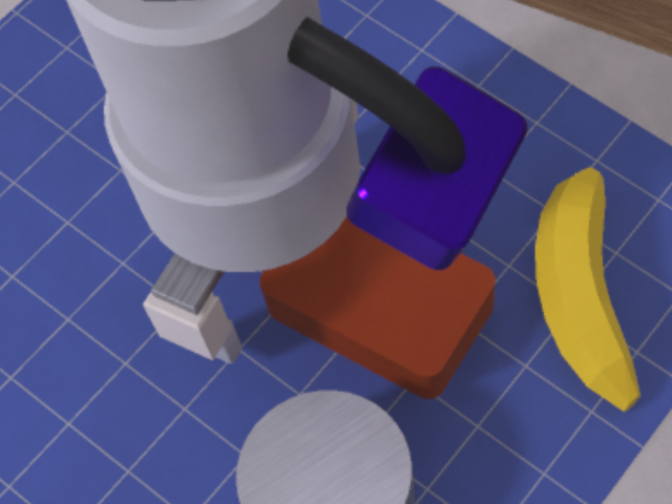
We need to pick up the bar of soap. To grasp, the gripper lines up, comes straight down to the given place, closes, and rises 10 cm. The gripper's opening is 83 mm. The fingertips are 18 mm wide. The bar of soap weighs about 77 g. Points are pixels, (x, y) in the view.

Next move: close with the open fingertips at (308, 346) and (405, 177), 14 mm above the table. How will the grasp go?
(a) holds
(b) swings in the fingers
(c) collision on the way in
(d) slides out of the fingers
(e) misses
a
